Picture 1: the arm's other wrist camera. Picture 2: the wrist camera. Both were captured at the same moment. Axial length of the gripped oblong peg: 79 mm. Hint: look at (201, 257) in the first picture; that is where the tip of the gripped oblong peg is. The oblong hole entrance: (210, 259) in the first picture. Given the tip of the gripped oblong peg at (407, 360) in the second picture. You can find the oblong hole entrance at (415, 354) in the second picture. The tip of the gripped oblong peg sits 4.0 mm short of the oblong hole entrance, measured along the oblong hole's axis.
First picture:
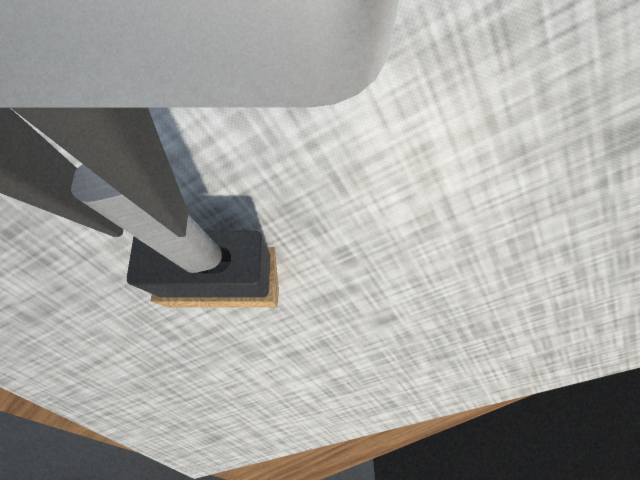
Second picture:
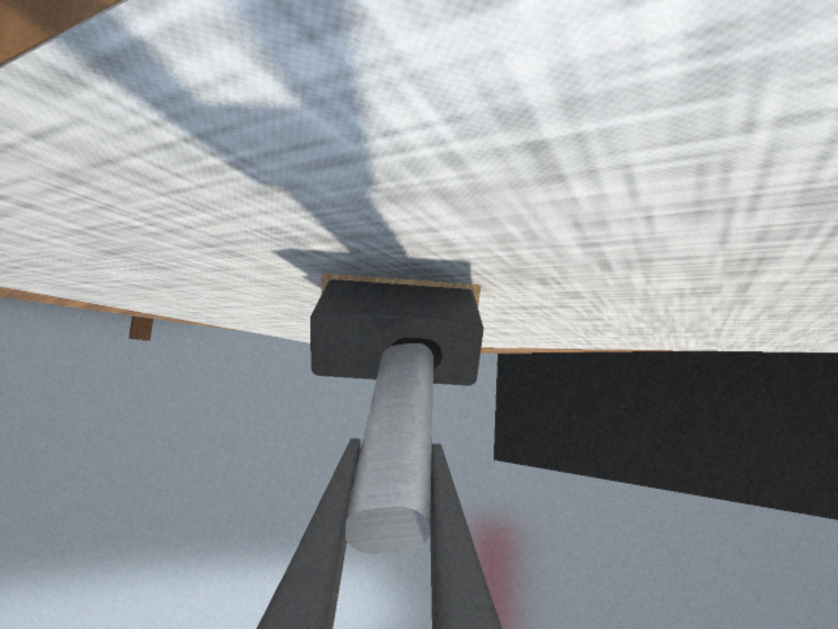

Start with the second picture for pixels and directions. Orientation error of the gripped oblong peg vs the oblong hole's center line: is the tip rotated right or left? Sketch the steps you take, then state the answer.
Tip at (407, 360)
50 mm back along its center line: (396, 446)
If it were straight, that would be at (403, 448)
The difference has a component of 6.5 px left
At about 3.67 px/mm, that's 6.5 / 3.67 = 1.8 mm
Its rear end leans asin(1.8 / 50) = 2° that way, so its tip points right
Final answer: right
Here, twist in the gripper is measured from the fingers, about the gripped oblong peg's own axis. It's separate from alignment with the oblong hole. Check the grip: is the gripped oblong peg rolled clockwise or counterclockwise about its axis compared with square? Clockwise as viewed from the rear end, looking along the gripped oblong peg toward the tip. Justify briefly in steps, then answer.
Across its tip, its midline runs from (381, 363) to (433, 356)
Square in the fingers, that would run from (381, 357) to (433, 362)
So it's rolled about 14° counterclockwise
Final answer: counterclockwise
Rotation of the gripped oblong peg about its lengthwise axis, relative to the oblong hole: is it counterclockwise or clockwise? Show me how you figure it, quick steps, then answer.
Across its tip, its midline runs from (381, 363) to (433, 356)
Matched to the oblong hole, that would run from (381, 357) to (433, 362)
So it's rolled about 14° counterclockwise
Final answer: counterclockwise
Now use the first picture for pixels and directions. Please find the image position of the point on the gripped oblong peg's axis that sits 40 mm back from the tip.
(165, 227)
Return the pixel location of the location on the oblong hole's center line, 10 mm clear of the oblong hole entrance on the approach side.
(204, 253)
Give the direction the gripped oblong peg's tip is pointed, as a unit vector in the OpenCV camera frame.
[0.04, 0.32, 0.95]
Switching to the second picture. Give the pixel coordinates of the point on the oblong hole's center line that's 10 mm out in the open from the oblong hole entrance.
(415, 368)
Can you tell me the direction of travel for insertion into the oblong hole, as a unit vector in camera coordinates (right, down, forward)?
[0.00, -0.40, 0.92]
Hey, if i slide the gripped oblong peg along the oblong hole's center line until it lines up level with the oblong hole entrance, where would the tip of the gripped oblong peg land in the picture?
(407, 354)
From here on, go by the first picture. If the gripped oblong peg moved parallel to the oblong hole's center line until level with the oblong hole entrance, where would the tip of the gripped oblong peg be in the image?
(204, 259)
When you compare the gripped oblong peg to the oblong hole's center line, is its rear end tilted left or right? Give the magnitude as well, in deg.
left, 2°
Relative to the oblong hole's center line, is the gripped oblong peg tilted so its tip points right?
yes
